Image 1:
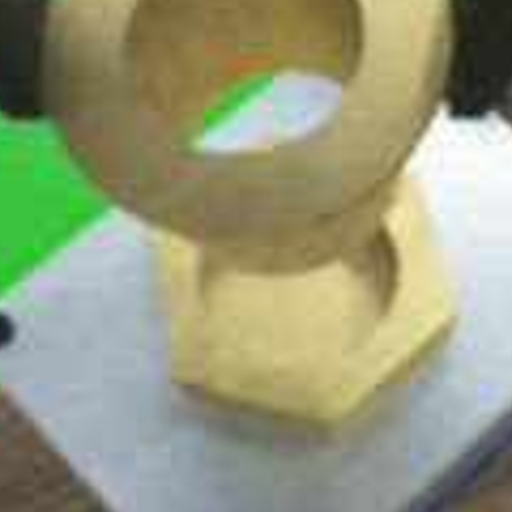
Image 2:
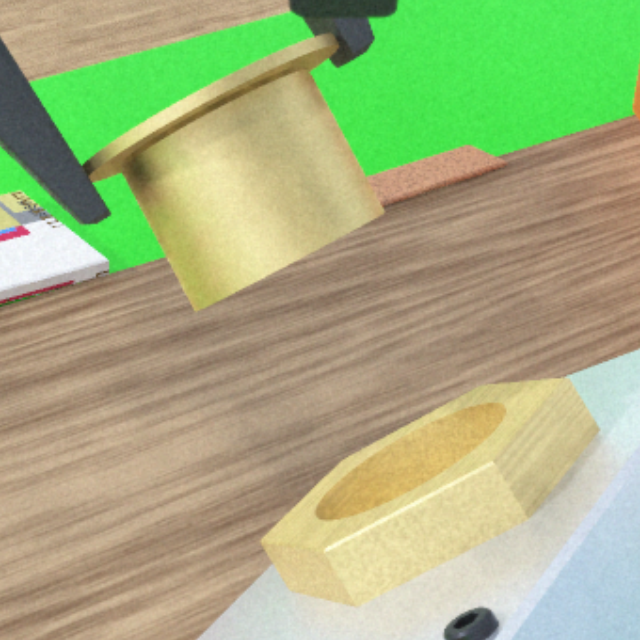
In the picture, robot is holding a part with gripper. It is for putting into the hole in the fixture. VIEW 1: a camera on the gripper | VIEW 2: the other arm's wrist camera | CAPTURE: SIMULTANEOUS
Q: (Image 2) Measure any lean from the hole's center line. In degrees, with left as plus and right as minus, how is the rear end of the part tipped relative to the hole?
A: -3°
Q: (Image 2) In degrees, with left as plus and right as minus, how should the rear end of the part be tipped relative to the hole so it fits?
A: +3°
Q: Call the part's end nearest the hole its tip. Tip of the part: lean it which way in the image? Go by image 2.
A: Right
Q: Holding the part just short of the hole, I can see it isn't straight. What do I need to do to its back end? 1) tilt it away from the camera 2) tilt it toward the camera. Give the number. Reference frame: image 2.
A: 2
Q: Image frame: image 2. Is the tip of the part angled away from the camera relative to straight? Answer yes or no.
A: no
